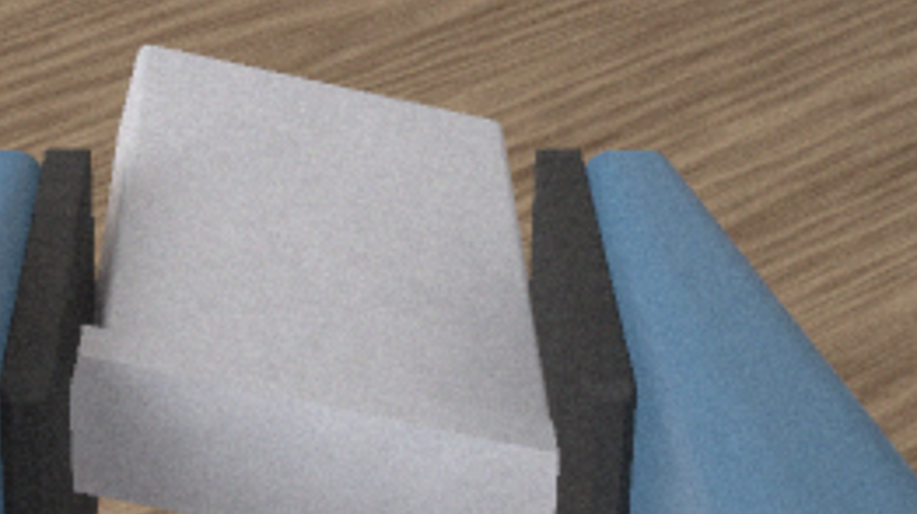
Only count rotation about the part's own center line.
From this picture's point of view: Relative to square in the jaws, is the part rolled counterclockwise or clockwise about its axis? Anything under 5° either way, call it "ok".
clockwise
